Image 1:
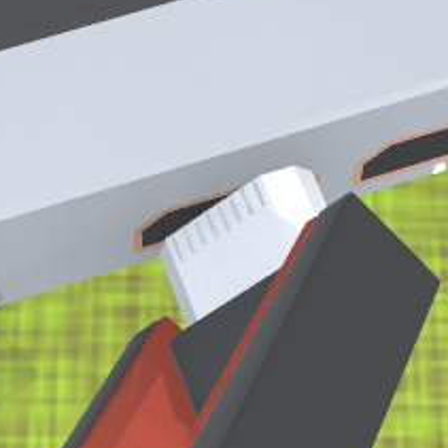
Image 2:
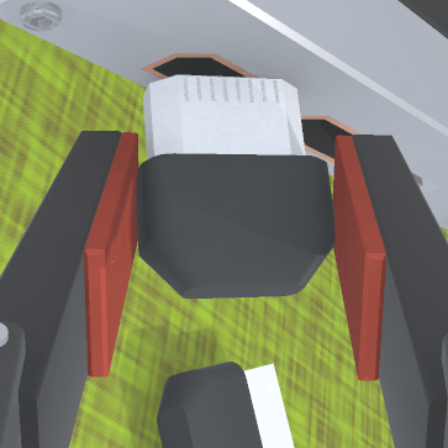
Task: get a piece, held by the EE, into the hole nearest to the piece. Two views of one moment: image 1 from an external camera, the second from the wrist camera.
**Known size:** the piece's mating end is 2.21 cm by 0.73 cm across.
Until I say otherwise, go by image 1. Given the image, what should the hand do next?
Roll the piece 37.3 degrees clockwise, as seen from its rear end. Then slide it straight in.
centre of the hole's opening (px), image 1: x=227, y=208
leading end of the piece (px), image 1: x=227, y=210
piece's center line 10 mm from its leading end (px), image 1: x=256, y=280
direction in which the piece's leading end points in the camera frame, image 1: [-0.35, -0.88, 0.31]
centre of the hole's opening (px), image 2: x=222, y=84
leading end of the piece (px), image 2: x=223, y=86
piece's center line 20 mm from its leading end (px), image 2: x=236, y=219
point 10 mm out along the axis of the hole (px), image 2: x=229, y=148
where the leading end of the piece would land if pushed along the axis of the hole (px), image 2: x=222, y=84
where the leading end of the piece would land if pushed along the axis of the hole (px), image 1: x=226, y=208
